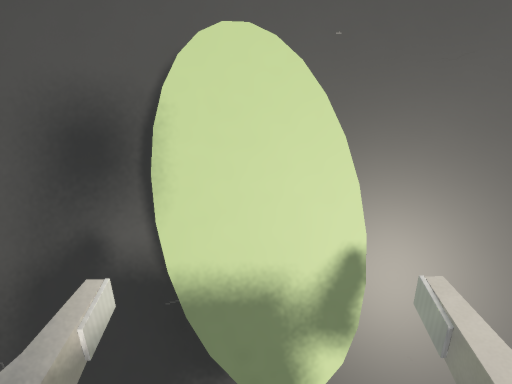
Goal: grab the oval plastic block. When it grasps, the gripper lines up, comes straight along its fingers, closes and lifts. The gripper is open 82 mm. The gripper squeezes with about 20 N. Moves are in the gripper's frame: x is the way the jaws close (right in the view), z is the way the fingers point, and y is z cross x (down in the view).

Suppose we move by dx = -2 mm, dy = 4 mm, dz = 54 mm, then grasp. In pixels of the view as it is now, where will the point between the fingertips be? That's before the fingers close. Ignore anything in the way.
(258, 209)

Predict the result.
It's held firmly, and lifts cleanly.

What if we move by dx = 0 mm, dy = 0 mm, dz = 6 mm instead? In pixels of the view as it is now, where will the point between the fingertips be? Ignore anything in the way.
(263, 277)

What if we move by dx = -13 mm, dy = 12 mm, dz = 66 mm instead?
(233, 213)

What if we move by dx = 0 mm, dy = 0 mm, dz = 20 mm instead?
(262, 249)

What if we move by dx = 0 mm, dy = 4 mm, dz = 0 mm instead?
(263, 303)

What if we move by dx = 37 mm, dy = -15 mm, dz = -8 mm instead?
(420, 259)

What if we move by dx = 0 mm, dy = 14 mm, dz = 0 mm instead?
(264, 330)
